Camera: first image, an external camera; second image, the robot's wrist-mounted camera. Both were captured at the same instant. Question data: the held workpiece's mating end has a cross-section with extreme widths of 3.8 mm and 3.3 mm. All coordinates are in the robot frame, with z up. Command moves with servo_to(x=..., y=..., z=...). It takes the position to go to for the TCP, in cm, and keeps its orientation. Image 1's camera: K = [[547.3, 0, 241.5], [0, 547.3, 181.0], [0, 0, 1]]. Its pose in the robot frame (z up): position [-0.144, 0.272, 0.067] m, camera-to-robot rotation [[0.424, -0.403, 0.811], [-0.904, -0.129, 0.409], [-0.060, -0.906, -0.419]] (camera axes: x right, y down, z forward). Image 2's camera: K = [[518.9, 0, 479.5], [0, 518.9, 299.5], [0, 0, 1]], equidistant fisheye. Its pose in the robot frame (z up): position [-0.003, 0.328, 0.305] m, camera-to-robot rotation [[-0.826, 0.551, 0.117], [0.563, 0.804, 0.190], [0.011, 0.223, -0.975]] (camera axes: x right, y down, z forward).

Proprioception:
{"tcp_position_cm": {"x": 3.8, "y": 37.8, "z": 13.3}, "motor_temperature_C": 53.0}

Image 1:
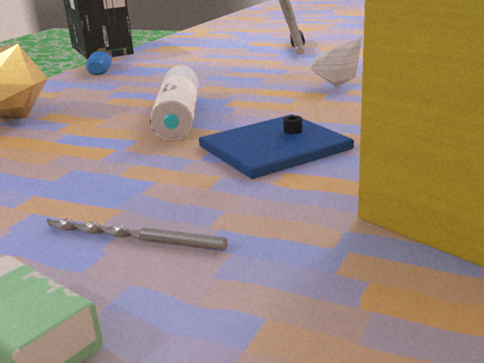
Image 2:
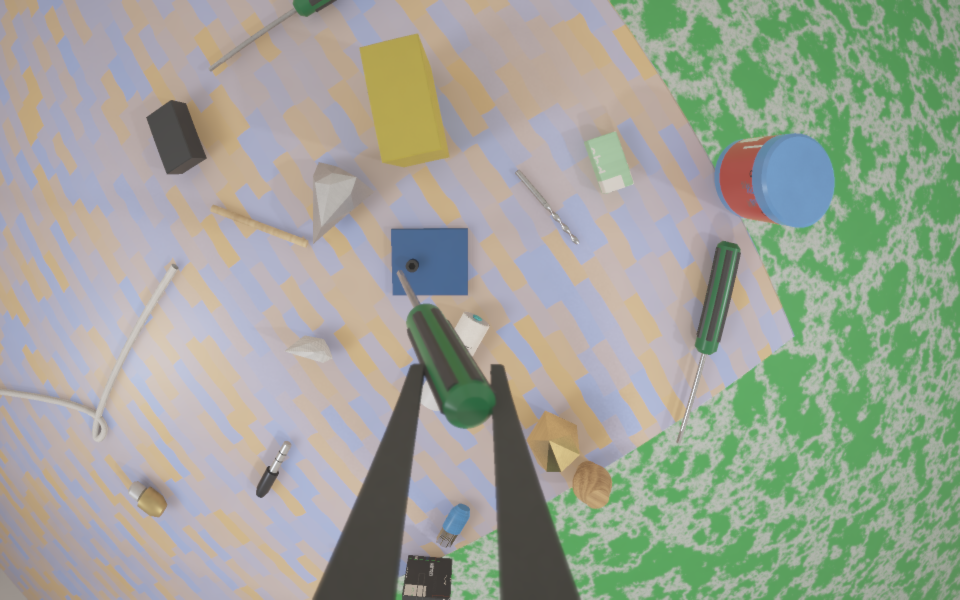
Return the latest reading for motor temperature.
53.0 C
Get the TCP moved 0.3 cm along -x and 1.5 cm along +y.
servo_to(x=3.5, y=39.3, z=13.3)
